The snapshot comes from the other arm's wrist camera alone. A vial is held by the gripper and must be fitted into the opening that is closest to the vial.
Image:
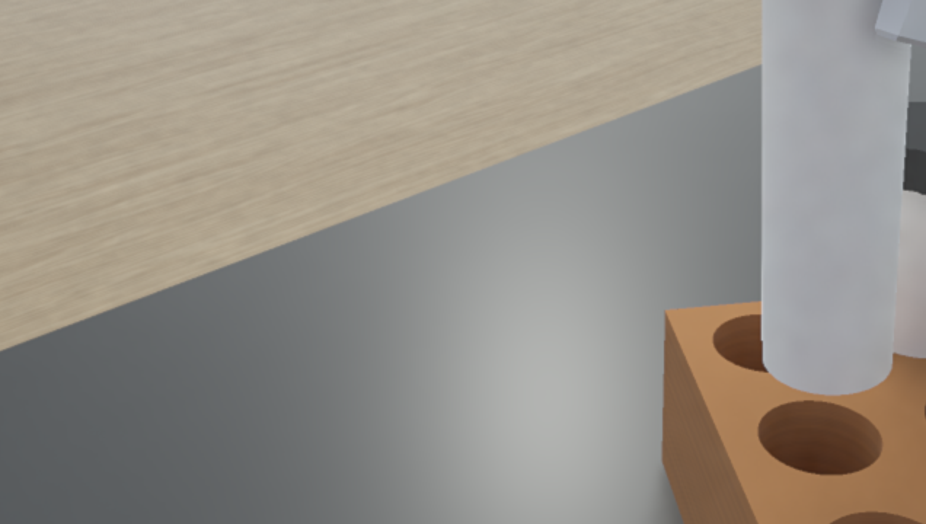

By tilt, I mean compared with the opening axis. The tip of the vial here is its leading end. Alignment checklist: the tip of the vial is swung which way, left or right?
right

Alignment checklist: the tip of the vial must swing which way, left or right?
left

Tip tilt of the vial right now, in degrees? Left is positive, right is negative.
-3°

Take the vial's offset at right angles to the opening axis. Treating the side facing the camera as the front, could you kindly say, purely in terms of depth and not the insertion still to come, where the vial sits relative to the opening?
In front of it

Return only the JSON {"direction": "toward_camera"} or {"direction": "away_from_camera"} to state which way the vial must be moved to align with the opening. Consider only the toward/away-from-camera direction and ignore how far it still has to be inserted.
{"direction": "away_from_camera"}

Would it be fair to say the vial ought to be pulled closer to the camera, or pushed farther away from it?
pushed
